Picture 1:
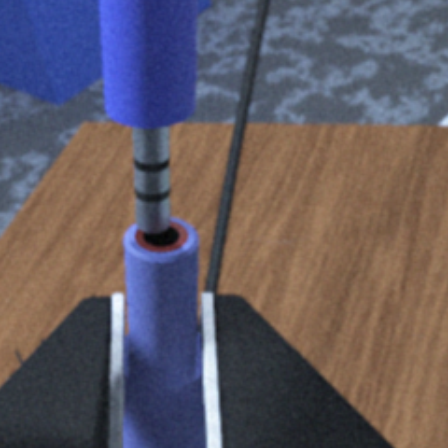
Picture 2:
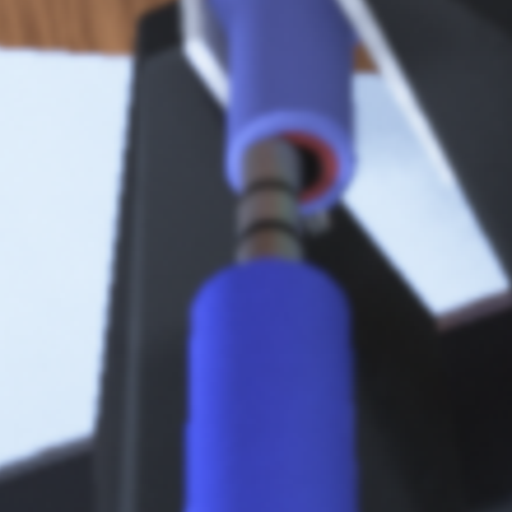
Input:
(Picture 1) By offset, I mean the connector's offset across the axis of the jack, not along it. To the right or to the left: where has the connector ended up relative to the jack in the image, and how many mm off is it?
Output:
To the left, 0.8 mm

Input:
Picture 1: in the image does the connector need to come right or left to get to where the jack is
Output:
right

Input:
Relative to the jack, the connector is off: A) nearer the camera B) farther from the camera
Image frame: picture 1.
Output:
B

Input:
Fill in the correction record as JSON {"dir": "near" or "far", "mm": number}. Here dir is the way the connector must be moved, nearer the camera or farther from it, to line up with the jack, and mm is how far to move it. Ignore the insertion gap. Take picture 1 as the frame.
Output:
{"dir": "near", "mm": 1.4}
